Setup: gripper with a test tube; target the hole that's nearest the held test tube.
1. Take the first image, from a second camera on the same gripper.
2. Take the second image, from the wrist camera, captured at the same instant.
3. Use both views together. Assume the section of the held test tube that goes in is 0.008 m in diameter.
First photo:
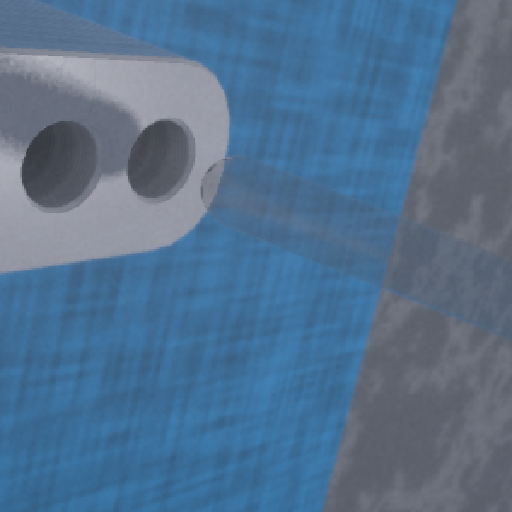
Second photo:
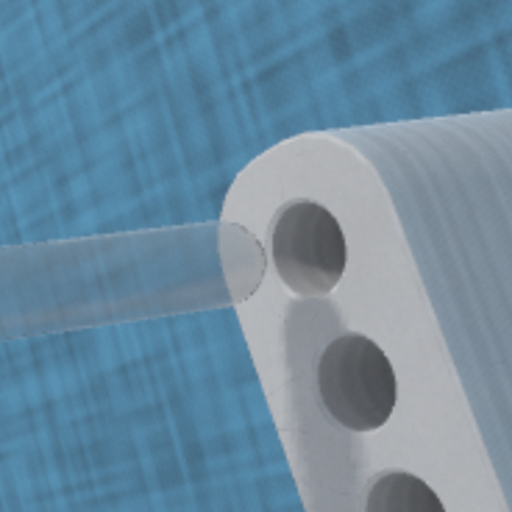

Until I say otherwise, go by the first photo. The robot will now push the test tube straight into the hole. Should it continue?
Yes. It's lined up and straight, so guide it straight in.
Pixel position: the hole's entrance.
[162, 161]
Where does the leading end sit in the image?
[210, 181]
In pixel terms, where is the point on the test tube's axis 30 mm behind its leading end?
[453, 276]
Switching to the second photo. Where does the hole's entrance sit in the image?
[304, 250]
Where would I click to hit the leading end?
[253, 259]
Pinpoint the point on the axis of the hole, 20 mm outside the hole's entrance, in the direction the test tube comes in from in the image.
[133, 277]
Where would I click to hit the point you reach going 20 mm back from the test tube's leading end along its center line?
[75, 283]
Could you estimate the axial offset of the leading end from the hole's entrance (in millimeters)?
6.3 mm
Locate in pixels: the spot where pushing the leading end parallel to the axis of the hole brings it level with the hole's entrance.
[305, 251]
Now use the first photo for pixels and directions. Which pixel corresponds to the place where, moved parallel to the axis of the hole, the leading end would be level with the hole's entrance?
[161, 161]
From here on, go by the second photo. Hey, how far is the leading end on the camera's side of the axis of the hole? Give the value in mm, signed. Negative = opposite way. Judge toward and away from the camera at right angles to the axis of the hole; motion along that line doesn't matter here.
0.1
